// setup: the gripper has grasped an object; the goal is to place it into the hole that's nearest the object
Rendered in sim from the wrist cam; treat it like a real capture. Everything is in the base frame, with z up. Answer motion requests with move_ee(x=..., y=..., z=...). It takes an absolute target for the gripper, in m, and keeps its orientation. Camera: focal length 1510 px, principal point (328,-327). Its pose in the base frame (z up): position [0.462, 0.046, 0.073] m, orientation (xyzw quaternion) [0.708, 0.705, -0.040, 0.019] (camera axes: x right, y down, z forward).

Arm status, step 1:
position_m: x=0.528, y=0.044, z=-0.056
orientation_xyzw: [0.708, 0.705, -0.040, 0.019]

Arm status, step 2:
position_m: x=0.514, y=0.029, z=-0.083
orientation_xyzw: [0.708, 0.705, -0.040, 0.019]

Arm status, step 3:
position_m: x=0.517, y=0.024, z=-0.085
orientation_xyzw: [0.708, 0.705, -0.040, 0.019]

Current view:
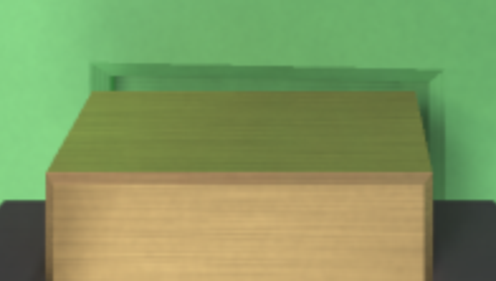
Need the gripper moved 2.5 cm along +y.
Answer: move_ee(x=0.517, y=0.049, z=-0.085)

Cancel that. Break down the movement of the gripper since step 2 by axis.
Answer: x=0.003, y=-0.005, z=-0.002
